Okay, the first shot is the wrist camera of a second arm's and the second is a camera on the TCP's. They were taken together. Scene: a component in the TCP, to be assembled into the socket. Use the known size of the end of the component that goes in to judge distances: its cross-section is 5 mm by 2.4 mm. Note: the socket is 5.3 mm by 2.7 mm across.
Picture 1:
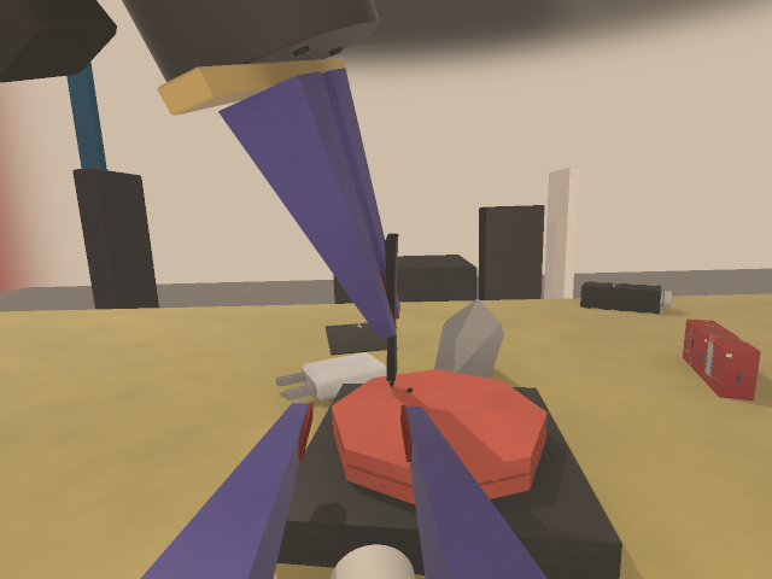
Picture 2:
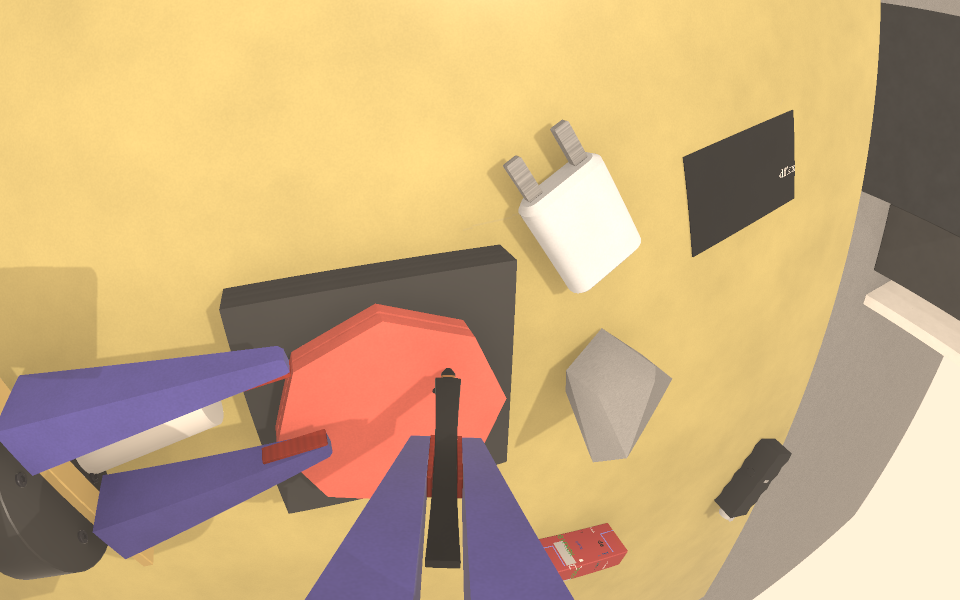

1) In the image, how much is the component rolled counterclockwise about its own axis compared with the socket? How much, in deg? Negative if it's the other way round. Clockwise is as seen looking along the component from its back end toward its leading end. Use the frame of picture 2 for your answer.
-3
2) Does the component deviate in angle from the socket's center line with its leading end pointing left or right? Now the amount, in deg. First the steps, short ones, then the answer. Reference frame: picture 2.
Leading end at [448, 369]
50 mm back along its center line: [444, 485]
If it were straight, that would be at [505, 469]
The difference has a component of 61.0 px left
At about 3.63 px/mm, that's 61.0 / 3.63 = 16.8 mm
Its back end leans asin(16.8 / 50) = 20° that way, so its leading end points right
Answer: right, 20 deg
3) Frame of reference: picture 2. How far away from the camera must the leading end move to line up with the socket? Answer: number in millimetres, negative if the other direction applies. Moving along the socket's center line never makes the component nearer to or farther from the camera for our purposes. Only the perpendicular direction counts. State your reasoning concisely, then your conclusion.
Picture 2: leading end at [448, 369], socket at [439, 389]
Picture 1: leading end at [391, 385], socket at [409, 390]
Let g be the gap along the axis, d the offset away from picture 2's camera, and s the offset to the right in picture 2
s ≈ 6.3 mm
In picture 2 it looks -4.9 mm out along the axis: 0.66 g + 0.75 d - 0.02 s = -4.9
In picture 1 it looks -8.3 mm across the axis (right is positive): 0.97 d - 0.26 s = -8.3
Solving: g = 0.6 mm, d = -6.9 mm
Answer: 6.9
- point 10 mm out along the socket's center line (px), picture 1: [409, 369]
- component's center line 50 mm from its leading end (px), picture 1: [391, 294]
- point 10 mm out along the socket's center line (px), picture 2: [447, 406]
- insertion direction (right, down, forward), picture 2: [-0.36, -0.45, 0.82]
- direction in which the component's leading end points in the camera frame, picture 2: [-0.03, -0.54, 0.84]
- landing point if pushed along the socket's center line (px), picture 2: [448, 368]
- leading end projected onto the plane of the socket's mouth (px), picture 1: [392, 386]
